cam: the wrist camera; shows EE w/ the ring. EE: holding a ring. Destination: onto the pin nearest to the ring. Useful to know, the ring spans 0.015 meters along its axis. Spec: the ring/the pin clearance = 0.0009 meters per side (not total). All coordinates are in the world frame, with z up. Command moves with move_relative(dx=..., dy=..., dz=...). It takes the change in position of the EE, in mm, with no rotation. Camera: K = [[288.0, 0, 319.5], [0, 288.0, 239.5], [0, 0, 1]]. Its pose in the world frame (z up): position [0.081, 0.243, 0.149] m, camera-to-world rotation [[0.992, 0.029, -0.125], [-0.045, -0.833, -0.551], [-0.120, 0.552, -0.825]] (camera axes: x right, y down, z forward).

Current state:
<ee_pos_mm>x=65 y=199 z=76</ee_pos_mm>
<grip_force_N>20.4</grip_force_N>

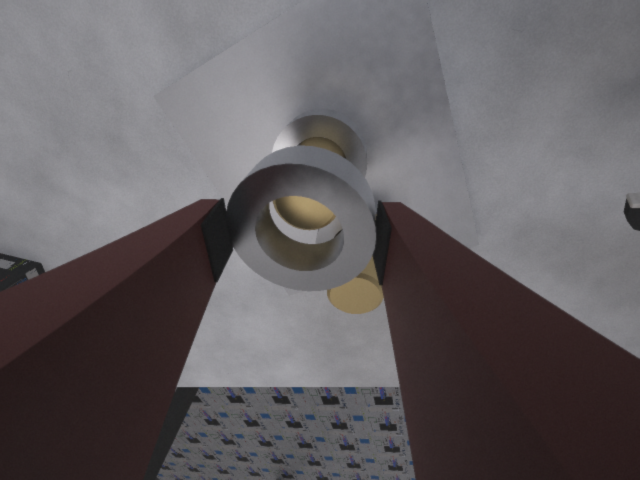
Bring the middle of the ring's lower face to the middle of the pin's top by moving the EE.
move_relative(dx=-2, dy=0, dz=-6)
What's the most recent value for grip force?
20.4 N
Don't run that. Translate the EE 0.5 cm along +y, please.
move_relative(dx=0, dy=5, dz=0)
